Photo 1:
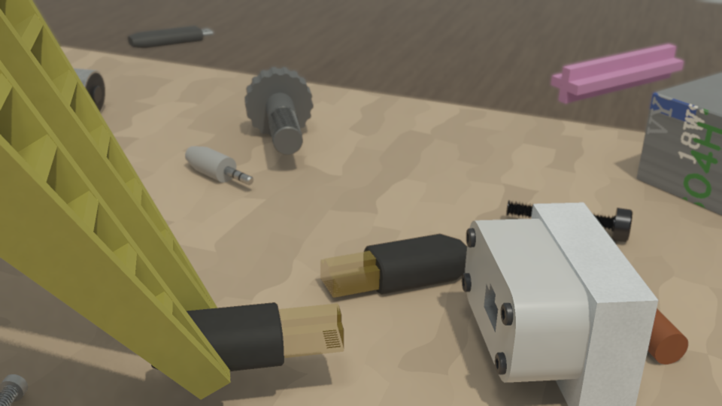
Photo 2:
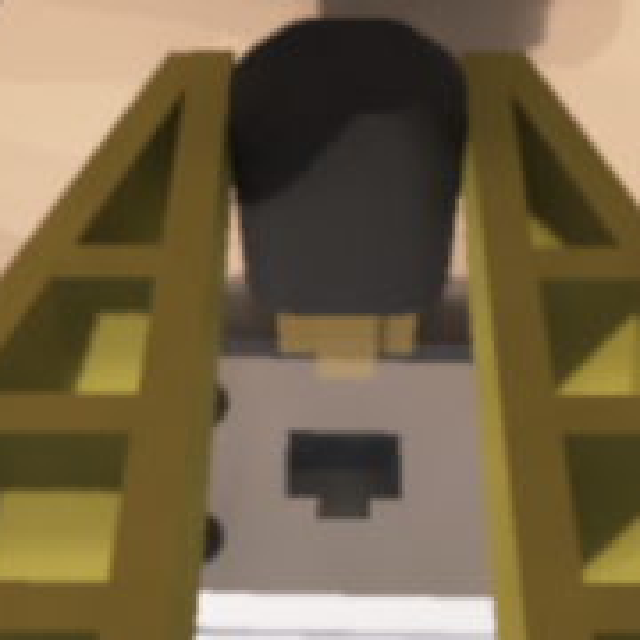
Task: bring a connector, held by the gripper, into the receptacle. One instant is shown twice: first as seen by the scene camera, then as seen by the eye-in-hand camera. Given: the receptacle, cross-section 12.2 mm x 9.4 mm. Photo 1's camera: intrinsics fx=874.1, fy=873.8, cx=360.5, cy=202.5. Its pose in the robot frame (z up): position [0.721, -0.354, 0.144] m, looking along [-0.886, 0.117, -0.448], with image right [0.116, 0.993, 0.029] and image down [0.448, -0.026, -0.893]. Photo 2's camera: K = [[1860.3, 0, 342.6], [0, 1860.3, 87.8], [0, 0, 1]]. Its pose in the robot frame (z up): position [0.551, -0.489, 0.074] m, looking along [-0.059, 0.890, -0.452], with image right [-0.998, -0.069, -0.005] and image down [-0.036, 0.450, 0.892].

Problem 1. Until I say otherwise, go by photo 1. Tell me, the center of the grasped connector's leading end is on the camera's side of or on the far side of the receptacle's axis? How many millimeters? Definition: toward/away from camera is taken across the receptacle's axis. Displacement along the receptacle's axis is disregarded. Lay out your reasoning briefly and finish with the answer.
Photo 1: leading end at [340, 327], receptacle at [490, 307]
Photo 2: leading end at [346, 319], receptacle at [344, 464]
Let g be the gap along the axis, d the offset away from photo 1's camera, and s the offset downward in photo 1
s ≈ 3.3 mm
In photo 1 it looks 37.5 mm out along the axis: 0.97 g + 0.26 d = 37.5
In photo 2 it looks -2.9 mm across the axis (right is positive): 0.67 d - 0.75 s = -2.9
Solving: g = 38.8 mm, d = -0.6 mm
Answer: 0.6 mm to the camera's side

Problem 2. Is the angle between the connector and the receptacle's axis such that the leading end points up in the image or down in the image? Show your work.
Leading end at [340, 327]
30 mm back along its center line: [219, 339]
If it were straight, that would be at [219, 332]
The difference has a component of 7.3 px down in the image
At about 4.12 px/mm, that's 7.3 / 4.12 = 1.8 mm
Its tail end leans asin(1.8 / 30) = 3° that way, so its leading end points up in the image
Answer: Up

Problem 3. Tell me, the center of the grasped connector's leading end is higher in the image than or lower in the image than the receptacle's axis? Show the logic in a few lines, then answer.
Leading end at [340, 327], receptacle at [490, 307]
Gap along the axis ≈ 39.0 mm
Pushed straight in, it lands at [492, 320]
Its miss has a component of 12.8 px down in the image
Scale that way ≈ 3.94 px/mm
Offset = 12.8 / 3.94 = 3.2 mm
Answer: Lower

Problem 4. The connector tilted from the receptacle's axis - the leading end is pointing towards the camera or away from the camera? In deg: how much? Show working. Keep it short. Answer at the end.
If it were straight, the connector would be seen about 85° from end-on
It's seen about 82° from end-on
Its tail end leans 85 - 82 = 3° towards the camera, so its leading end points away from the camera
Answer: 3° away
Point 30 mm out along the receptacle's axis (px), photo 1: [375, 312]
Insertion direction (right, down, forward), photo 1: [0.99, -0.03, 0.12]
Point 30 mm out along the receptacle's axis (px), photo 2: [366, 376]
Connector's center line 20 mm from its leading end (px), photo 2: [347, 227]
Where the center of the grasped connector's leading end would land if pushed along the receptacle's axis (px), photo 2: [321, 443]
